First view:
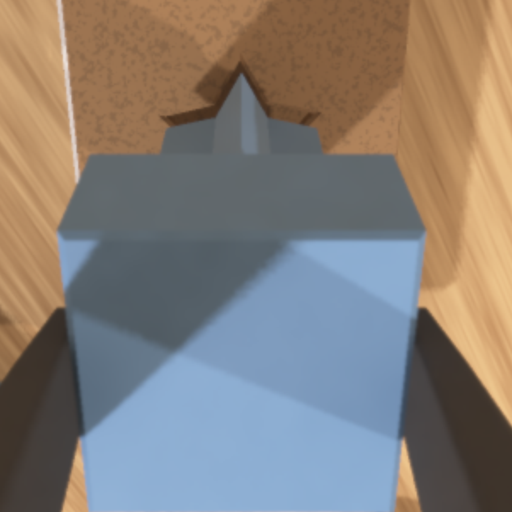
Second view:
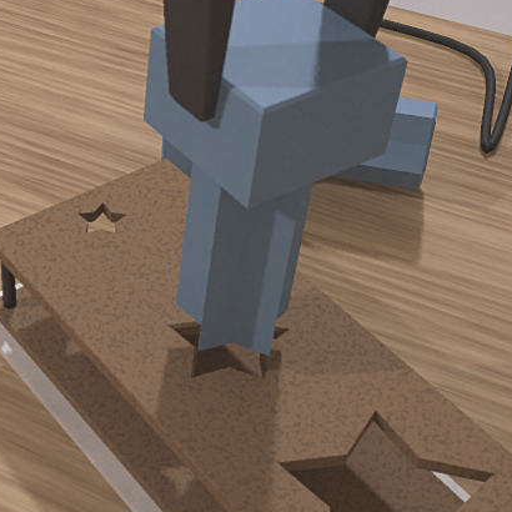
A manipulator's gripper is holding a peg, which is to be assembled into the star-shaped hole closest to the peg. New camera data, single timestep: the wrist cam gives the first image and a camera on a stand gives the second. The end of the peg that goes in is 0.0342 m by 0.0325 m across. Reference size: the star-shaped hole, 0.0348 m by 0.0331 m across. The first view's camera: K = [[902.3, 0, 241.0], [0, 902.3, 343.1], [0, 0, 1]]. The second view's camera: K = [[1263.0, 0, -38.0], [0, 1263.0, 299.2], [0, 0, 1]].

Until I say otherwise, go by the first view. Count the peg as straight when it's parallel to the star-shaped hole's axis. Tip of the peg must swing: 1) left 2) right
1
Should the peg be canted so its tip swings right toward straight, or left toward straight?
Left
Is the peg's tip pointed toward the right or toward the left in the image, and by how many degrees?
Toward the right, 3°
